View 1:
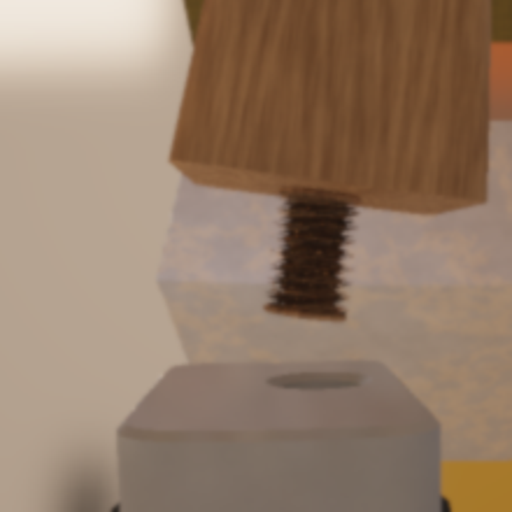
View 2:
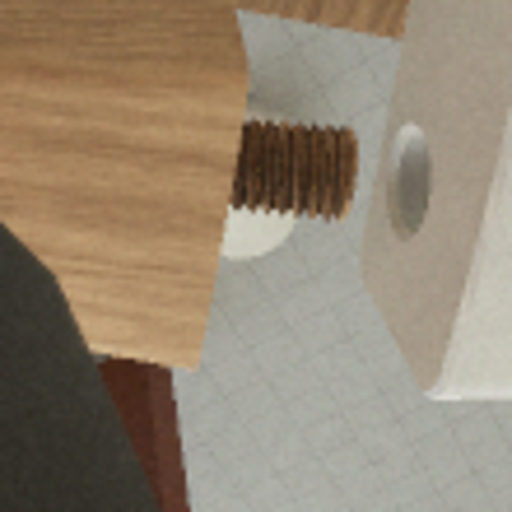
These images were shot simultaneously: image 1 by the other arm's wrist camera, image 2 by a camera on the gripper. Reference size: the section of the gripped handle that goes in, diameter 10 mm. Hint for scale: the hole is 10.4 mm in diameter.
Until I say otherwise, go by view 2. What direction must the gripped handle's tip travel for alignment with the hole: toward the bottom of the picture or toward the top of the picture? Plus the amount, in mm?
0.6 mm down
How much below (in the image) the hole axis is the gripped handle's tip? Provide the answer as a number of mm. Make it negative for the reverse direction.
-0.6
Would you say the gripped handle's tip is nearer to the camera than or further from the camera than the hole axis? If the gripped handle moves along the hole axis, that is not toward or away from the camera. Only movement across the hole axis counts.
Nearer
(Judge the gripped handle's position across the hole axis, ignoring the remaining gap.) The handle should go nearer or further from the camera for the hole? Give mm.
Further, 1.9 mm.
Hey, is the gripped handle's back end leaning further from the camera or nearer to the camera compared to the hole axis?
Further
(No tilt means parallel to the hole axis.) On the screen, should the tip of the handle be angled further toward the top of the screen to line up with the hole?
Yes
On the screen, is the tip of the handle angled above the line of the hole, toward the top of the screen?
No
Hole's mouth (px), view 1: (318, 380)
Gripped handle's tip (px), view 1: (304, 315)
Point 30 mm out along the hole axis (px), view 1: (312, 123)
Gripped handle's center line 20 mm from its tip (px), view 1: (327, 142)
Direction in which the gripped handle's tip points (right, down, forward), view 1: [-0.13, 0.98, -0.16]
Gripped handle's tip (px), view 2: (347, 174)
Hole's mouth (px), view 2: (407, 182)
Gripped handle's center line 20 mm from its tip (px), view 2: (159, 156)
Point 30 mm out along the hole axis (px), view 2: (136, 172)
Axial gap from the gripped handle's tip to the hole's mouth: 7.7 mm
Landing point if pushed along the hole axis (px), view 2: (415, 176)
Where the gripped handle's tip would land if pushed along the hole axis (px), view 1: (306, 382)
